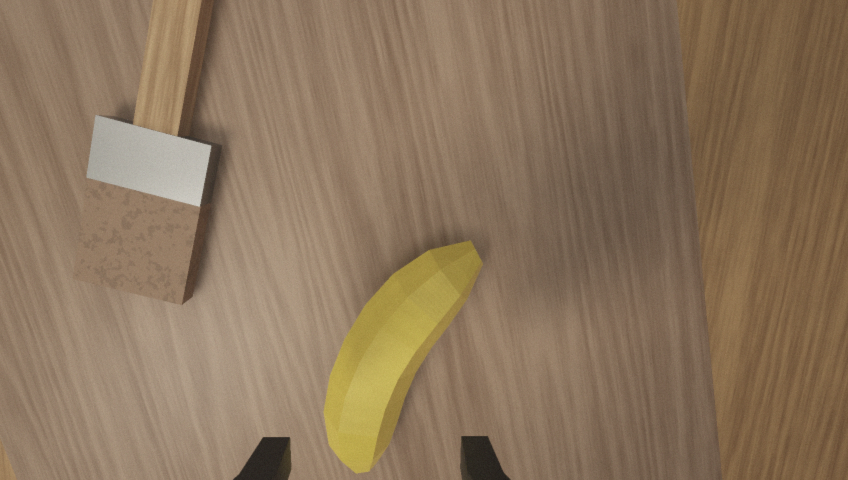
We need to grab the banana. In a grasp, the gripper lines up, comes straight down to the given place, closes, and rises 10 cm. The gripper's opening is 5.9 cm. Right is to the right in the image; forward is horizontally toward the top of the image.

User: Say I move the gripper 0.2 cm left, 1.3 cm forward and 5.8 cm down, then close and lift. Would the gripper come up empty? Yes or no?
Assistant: No

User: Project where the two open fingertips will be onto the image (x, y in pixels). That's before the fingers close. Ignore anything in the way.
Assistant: (313, 351) and (444, 351)

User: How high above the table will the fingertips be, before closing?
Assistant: 1.2 cm
